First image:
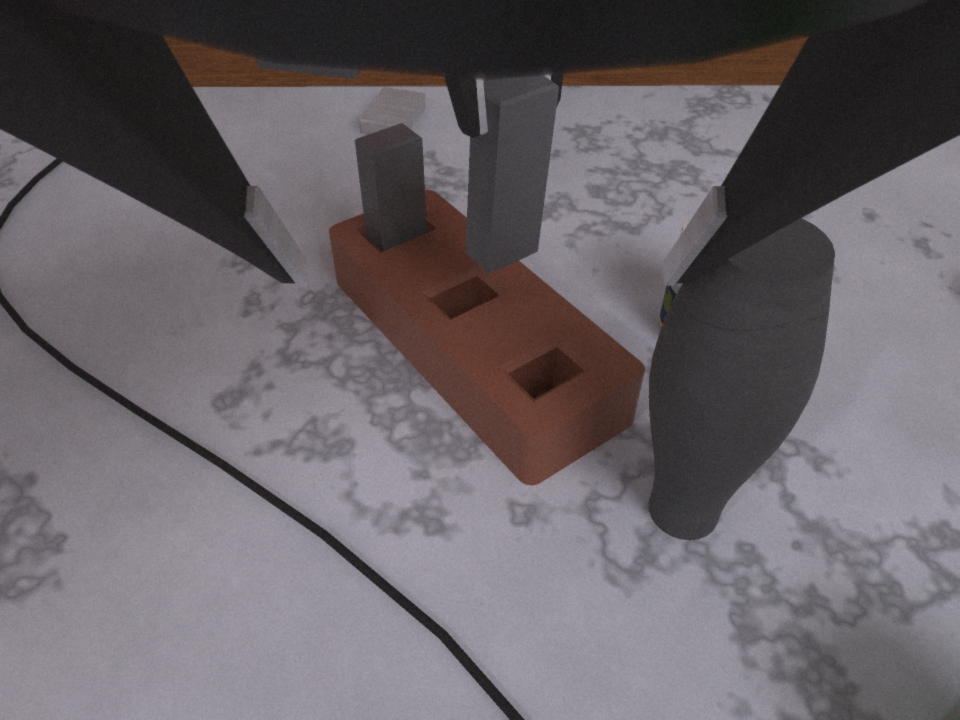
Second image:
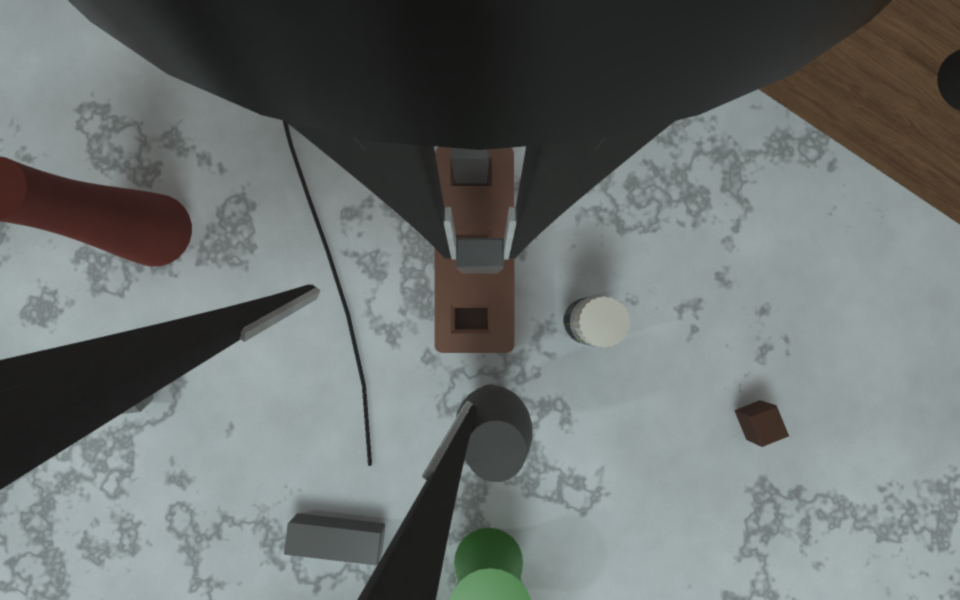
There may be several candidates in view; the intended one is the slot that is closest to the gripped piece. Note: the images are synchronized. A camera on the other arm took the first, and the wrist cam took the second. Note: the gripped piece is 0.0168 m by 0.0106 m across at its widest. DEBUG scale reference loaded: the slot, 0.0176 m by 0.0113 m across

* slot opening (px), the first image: (464, 291)
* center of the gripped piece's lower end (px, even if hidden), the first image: (501, 254)
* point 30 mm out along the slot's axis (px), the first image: (463, 207)
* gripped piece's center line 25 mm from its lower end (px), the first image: (508, 177)
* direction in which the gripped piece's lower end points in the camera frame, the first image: [-0.05, 0.66, 0.75]
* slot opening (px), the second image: (471, 244)
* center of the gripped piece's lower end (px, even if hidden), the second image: (479, 262)
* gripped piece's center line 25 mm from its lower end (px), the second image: (479, 258)
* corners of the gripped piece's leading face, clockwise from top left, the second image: (463, 252), (495, 252), (495, 272), (463, 272)
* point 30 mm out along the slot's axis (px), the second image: (469, 233)
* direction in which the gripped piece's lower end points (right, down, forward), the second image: [0.00, -0.02, 1.00]
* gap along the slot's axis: 19.5 mm
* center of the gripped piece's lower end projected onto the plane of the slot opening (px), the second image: (479, 267)
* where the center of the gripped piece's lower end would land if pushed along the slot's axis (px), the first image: (499, 307)

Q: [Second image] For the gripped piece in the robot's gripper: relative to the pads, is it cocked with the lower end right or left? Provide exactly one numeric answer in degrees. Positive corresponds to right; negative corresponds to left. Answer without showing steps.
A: 0

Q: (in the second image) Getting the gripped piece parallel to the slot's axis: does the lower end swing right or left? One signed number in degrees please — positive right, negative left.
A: 0

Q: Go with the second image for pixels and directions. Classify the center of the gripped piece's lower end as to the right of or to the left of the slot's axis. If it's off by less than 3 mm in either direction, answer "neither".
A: right

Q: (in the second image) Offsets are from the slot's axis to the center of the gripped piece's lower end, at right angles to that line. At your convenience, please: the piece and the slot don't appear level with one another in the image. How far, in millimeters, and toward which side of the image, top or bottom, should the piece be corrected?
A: Toward the top, 11.6 mm

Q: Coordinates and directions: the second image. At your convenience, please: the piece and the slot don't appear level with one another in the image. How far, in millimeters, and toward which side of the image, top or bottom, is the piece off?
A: Toward the bottom, 11.6 mm

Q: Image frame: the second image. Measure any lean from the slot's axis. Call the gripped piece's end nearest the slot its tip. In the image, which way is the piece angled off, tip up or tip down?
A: Tip up

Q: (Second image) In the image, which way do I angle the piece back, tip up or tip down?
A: Tip down
